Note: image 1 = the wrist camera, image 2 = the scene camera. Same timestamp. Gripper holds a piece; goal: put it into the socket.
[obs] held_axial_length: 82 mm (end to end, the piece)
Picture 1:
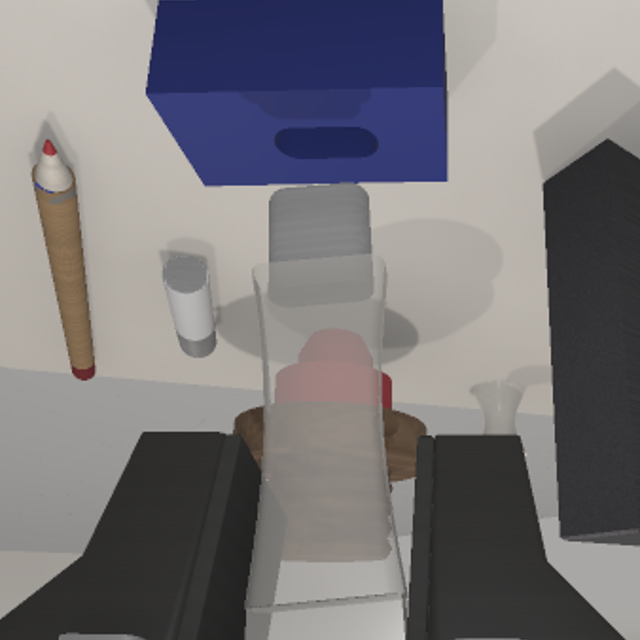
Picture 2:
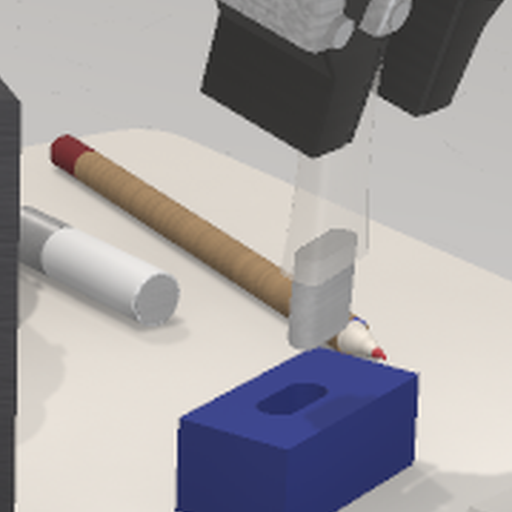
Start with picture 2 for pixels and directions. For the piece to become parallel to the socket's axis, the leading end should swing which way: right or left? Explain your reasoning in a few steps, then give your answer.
Leading end at (318, 333)
30 mm back along its center line: (334, 159)
If it were straight, that would be at (328, 150)
The difference has a component of 6.7 px right
At about 6.59 px/mm, that's 6.7 / 6.59 = 1.0 mm
Its back end leans asin(1.0 / 30) = 2° that way, so its leading end points left
So: Right
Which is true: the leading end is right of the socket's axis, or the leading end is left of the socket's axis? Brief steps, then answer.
Leading end at (318, 333), socket at (292, 398)
Gap along the axis ≈ 12.2 mm
Pushed straight in, it lands at (314, 406)
Its miss has a component of 22.5 px right
Scale that way ≈ 6.35 px/mm
Offset = 22.5 / 6.35 = 3.5 mm
So: Right
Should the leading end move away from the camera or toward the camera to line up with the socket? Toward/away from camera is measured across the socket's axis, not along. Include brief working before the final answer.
Picture 2: leading end at (318, 333), socket at (292, 398)
Picture 1: leading end at (319, 197), socket at (326, 143)
Let g be the gap along the axis, d the offset away from picture 2's camera, and s the offset to the right in picture 2
s ≈ 3.5 mm
In picture 2 it looks 10.3 mm out along the axis: 0.93 g + 0.38 d = 10.3
In picture 1 it looks -0.6 mm across the axis (right is positive): -0.7 d - 0.71 s = -0.6
Solving: g = 12.2 mm, d = -2.7 mm
So: Away
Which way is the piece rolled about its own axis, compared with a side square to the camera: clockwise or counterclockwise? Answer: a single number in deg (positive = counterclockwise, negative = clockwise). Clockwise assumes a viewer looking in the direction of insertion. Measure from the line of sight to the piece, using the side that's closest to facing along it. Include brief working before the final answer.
Across its leading end, its midline runs from (305, 329) to (330, 338)
Square to the camera, that would run from (303, 332) to (333, 335)
So it's rolled about 31° clockwise
So: -31
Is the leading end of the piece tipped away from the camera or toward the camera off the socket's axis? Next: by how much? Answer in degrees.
7° away
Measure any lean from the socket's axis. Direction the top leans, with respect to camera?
Toward the camera.
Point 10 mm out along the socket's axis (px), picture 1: (323, 202)
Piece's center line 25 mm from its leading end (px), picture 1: (323, 360)
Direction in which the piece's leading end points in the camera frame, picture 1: [-0.09, -0.93, 0.35]
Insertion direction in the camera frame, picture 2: [-0.04, 0.94, 0.34]
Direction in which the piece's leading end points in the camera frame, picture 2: [-0.07, 0.89, 0.46]
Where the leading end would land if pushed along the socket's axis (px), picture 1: (323, 122)
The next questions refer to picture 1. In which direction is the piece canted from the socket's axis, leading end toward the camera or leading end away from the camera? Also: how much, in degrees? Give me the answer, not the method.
6° away
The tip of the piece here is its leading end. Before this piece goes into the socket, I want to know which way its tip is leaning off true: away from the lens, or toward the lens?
Away from the lens
